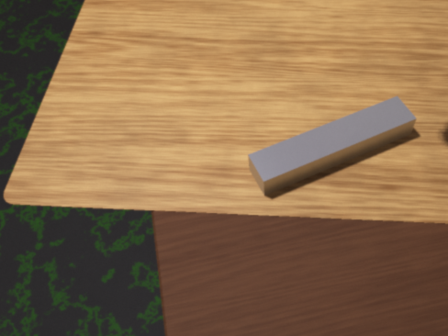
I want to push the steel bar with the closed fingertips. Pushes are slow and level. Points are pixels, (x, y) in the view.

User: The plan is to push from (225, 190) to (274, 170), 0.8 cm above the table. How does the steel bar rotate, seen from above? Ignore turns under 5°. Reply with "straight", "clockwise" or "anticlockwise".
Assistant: straight
